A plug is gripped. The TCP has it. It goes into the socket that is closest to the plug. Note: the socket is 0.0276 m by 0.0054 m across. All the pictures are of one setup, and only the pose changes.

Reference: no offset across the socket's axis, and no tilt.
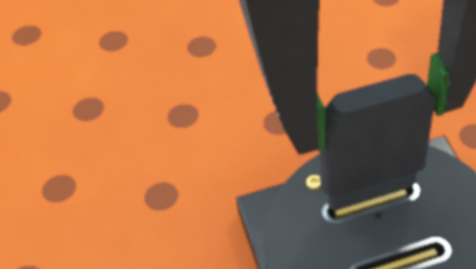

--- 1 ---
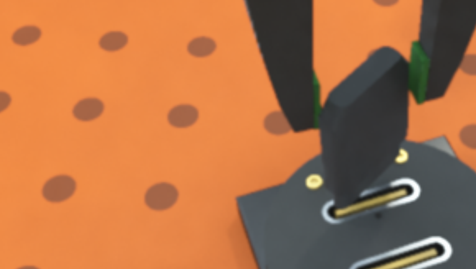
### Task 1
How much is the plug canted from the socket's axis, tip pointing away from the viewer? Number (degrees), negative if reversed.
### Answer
0
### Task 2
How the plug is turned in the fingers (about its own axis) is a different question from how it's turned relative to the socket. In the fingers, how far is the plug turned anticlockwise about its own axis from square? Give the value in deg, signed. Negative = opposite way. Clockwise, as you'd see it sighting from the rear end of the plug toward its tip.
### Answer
31
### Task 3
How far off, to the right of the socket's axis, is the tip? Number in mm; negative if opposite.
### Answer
-1.5
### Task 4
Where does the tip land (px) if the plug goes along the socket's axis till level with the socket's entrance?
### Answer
(366, 192)

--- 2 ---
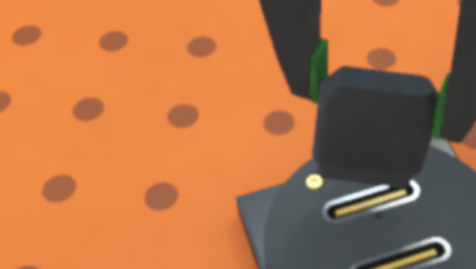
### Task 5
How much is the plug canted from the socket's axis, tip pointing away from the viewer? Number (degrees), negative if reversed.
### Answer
3
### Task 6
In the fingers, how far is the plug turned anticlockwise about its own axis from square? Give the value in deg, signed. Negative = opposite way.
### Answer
16
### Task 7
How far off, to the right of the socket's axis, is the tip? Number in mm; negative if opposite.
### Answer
-2.7
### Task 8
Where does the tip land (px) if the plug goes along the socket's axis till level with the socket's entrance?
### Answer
(362, 195)
